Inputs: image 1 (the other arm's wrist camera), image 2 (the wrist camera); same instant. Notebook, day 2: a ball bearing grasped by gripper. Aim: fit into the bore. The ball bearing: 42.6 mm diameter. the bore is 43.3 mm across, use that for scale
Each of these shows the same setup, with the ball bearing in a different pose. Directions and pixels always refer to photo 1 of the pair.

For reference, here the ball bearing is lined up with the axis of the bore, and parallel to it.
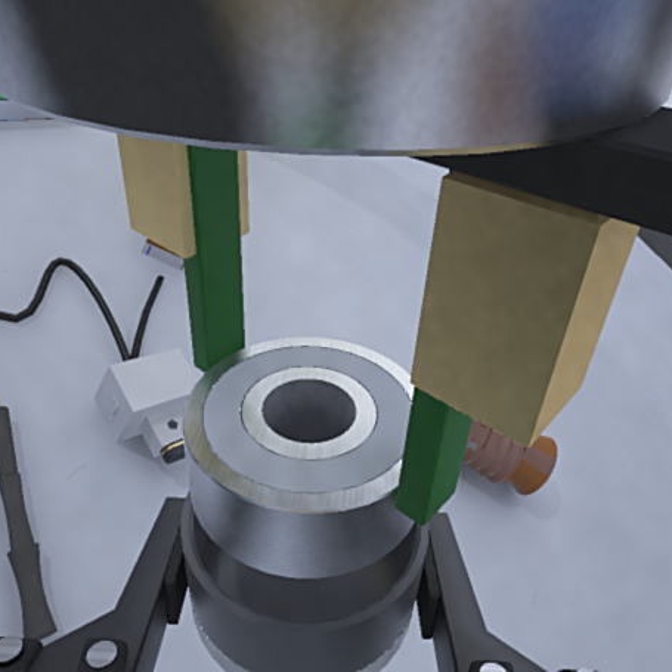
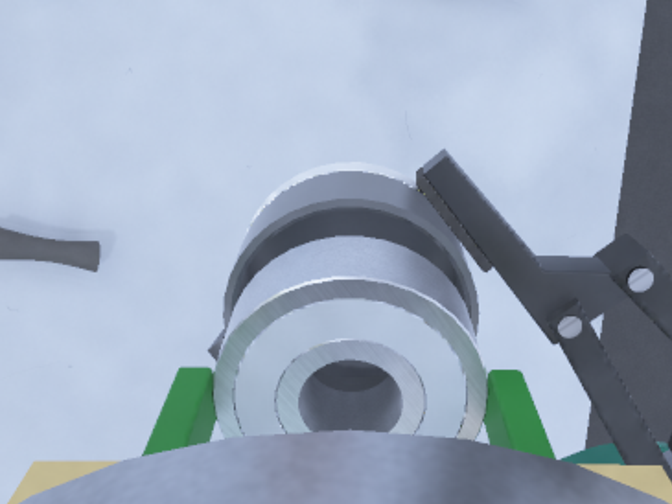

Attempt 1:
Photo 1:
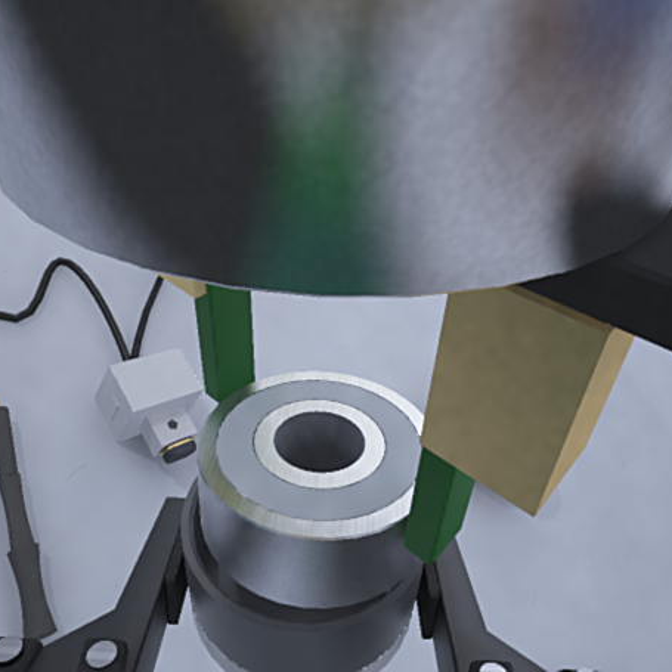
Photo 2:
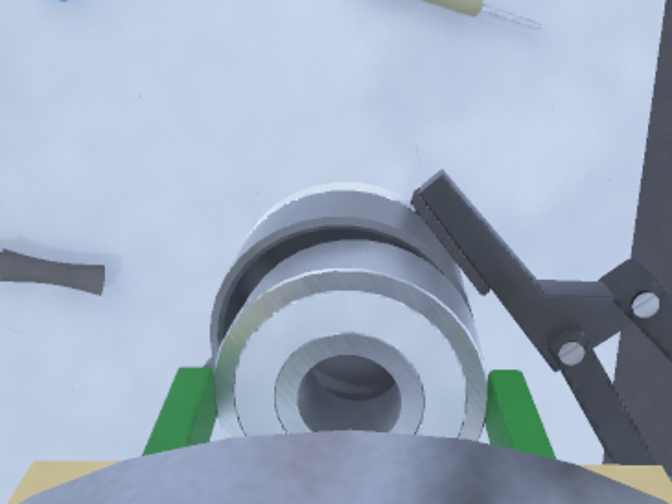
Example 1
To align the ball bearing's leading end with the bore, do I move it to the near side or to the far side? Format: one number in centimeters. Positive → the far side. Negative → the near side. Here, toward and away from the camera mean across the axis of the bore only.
0.2
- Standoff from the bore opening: 0.4 cm

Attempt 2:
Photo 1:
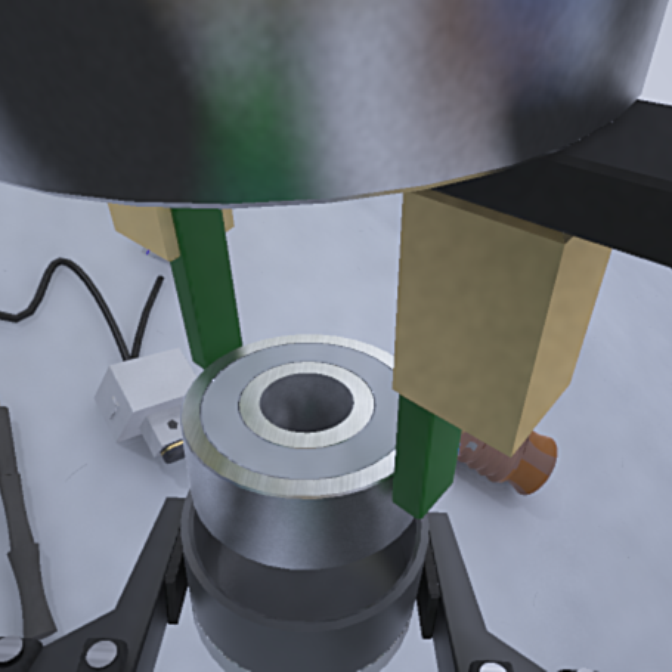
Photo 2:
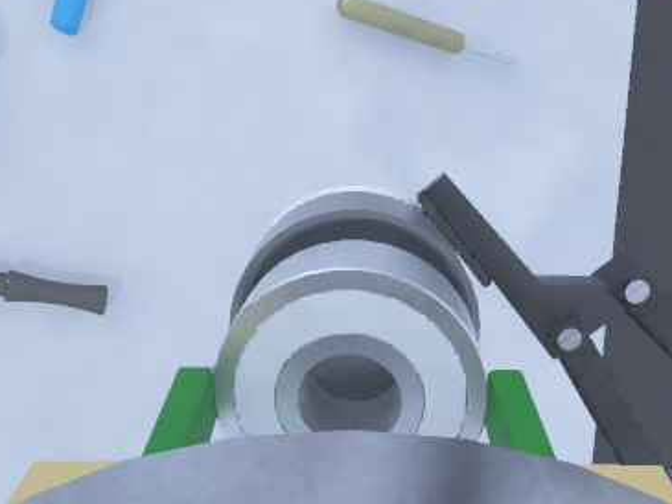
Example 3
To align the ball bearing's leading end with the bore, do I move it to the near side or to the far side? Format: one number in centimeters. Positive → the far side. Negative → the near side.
0.0
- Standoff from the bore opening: 1.2 cm

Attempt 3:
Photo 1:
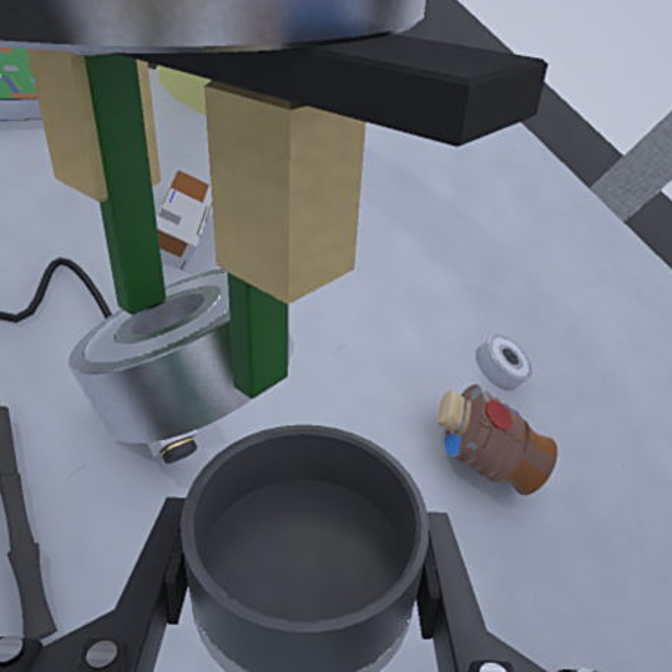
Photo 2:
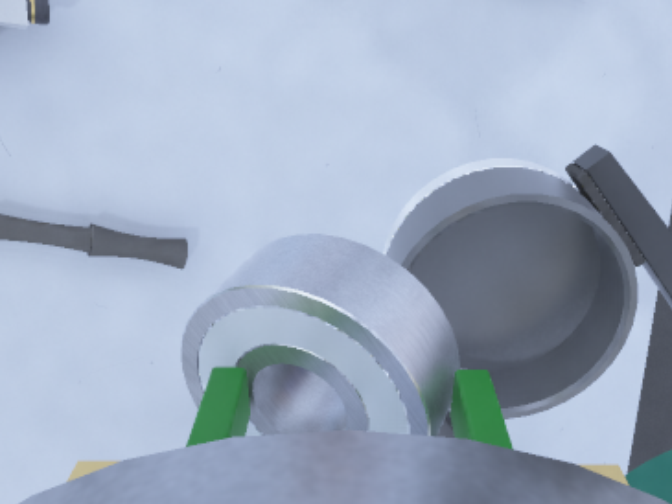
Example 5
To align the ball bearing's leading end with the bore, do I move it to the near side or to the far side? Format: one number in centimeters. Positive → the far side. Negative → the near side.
-2.5
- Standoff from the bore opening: 1.4 cm

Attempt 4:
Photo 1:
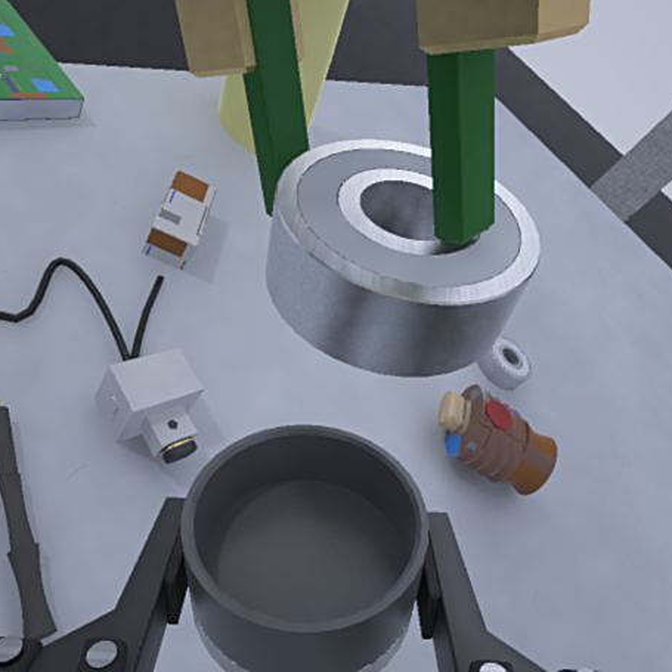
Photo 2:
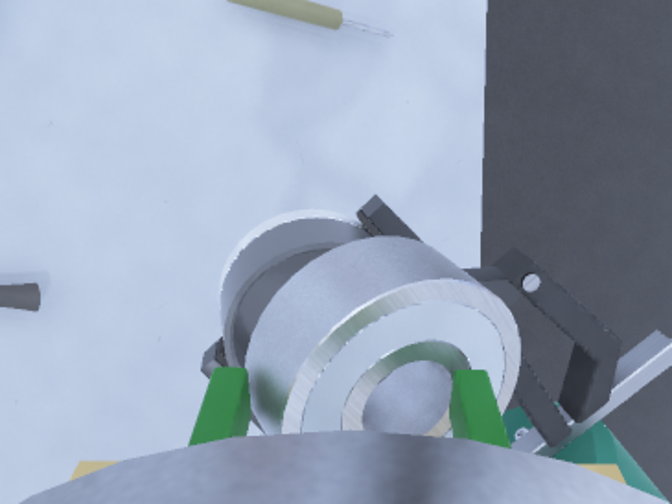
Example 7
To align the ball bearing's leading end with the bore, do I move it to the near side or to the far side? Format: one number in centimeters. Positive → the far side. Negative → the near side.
-1.6
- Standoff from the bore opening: 4.3 cm

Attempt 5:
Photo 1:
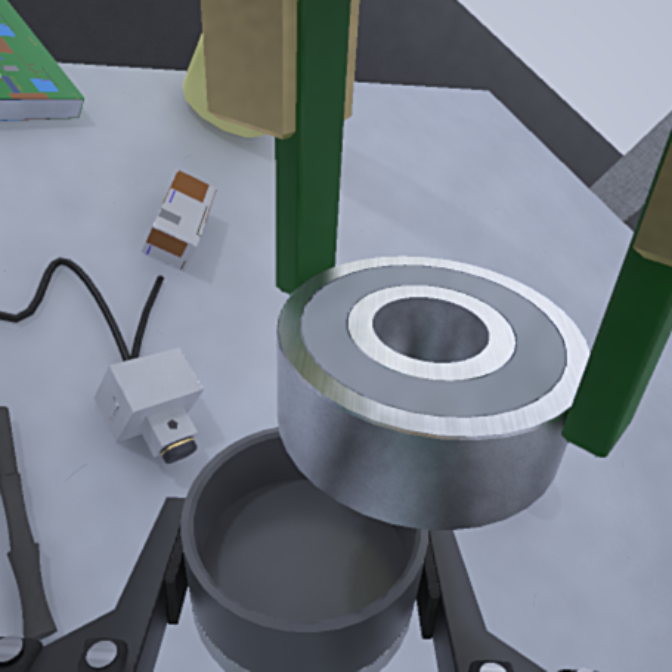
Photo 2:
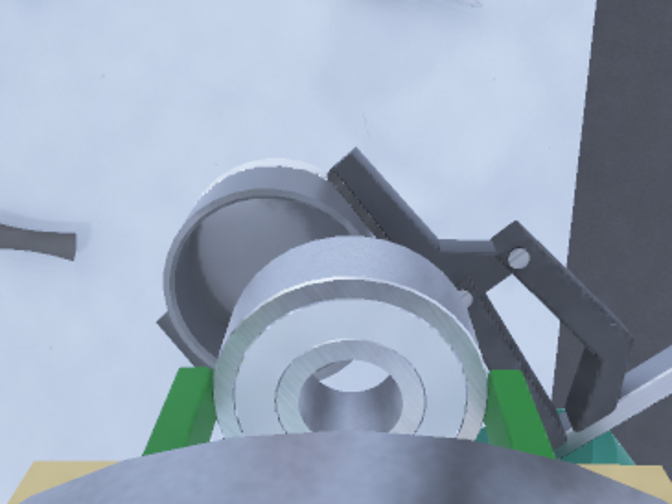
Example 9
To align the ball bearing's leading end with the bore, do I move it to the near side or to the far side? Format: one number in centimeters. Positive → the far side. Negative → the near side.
0.6
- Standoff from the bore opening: 3.3 cm
